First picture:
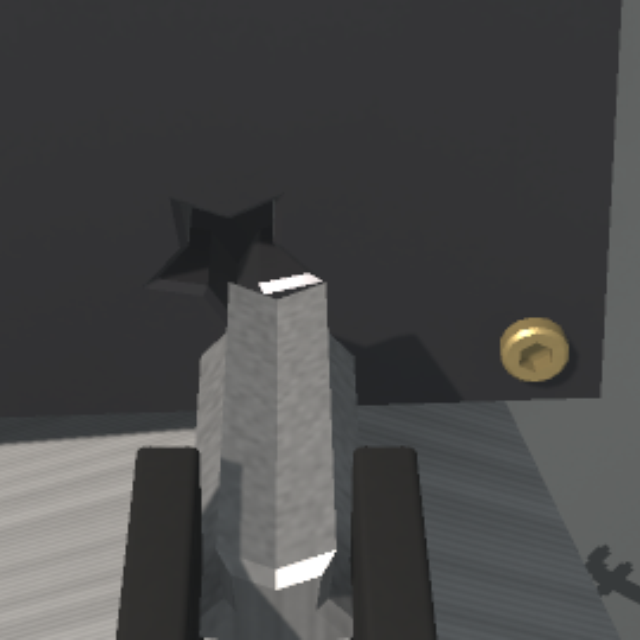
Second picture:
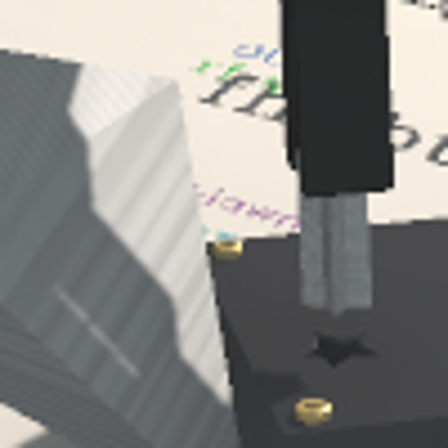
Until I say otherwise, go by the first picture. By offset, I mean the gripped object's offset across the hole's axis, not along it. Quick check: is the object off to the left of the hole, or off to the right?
It's off to the right.
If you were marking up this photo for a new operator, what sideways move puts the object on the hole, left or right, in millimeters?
Left, 3.5 mm
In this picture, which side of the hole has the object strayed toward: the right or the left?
It has strayed toward the right.
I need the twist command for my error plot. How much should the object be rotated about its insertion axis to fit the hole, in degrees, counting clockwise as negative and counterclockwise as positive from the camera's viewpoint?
3°
